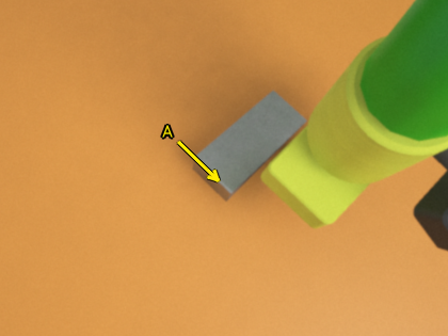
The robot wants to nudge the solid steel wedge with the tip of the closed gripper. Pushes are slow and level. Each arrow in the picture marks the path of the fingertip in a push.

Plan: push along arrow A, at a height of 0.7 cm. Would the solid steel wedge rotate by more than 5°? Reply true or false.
true
